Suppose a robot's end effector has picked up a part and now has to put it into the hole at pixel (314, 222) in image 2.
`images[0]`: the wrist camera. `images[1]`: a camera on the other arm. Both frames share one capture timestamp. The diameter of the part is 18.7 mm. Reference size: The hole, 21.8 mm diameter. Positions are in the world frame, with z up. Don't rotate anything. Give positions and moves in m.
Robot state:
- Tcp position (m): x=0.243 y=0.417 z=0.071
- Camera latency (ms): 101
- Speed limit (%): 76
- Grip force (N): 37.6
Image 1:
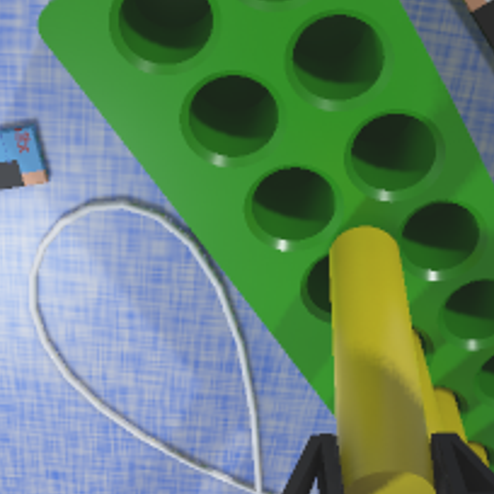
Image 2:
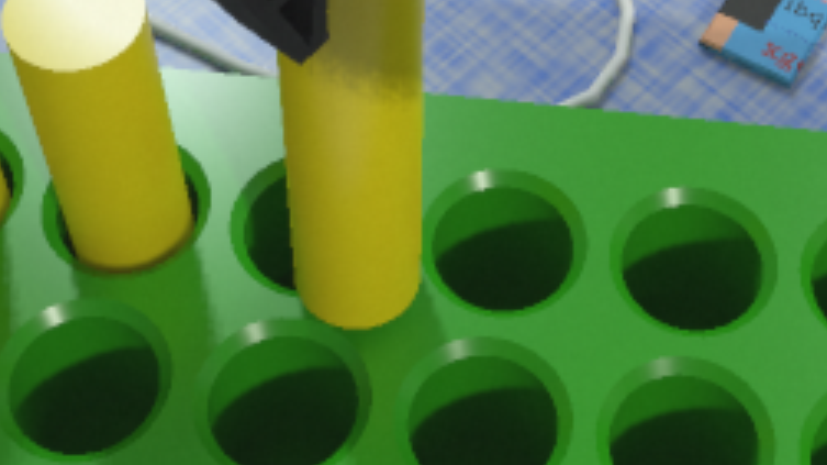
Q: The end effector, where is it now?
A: x=0.243 y=0.417 z=0.071
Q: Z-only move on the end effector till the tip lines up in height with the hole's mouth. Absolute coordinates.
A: x=0.243 y=0.417 z=0.069
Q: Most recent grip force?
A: 37.6 N
